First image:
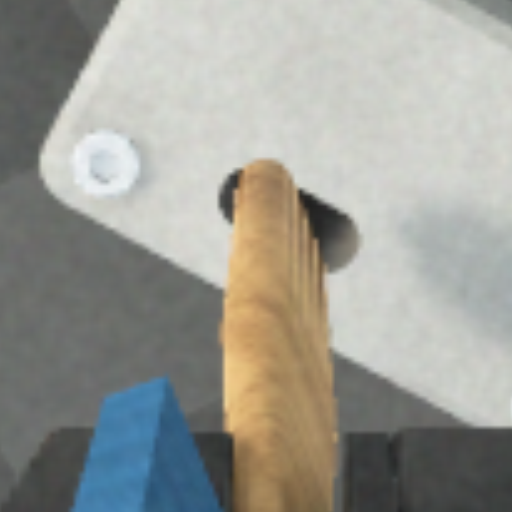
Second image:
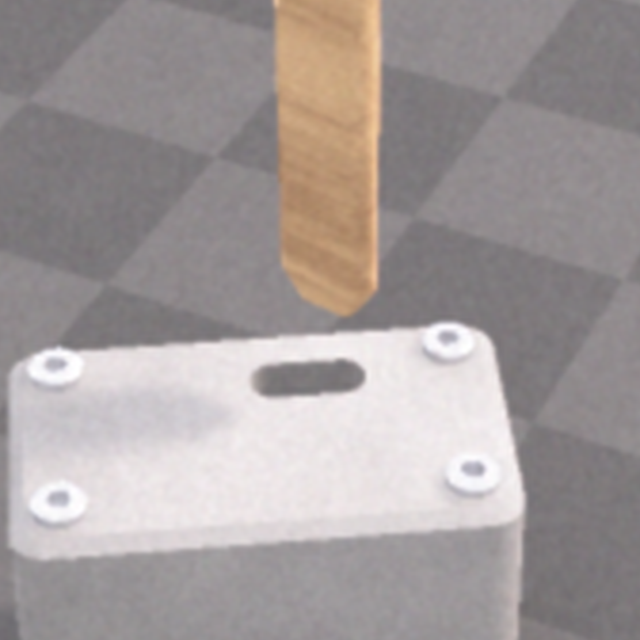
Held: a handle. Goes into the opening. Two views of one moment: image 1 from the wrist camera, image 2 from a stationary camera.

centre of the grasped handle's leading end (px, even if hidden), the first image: (282, 217)
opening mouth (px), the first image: (289, 220)
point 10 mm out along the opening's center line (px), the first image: (289, 247)
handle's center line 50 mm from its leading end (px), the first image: (279, 418)
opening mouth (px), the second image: (307, 378)
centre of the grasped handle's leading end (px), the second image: (328, 300)
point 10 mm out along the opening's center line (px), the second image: (306, 311)
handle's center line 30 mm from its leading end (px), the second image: (327, 80)
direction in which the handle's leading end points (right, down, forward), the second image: [-0.01, 0.79, 0.61]
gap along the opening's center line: 14 mm
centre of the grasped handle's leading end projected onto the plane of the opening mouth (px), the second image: (329, 392)
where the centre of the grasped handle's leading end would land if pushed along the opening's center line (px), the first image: (282, 182)
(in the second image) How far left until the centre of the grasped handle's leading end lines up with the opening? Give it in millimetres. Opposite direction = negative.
2
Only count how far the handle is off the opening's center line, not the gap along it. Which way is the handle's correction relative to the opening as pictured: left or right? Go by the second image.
Left
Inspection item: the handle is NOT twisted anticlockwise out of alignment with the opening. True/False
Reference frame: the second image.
True
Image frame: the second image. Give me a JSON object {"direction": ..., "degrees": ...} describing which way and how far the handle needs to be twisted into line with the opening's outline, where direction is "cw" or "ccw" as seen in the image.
{"direction": "ccw", "degrees": 40}
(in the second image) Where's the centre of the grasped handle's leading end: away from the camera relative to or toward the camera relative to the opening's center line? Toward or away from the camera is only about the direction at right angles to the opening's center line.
toward
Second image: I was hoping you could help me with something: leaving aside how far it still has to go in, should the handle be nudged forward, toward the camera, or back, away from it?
back
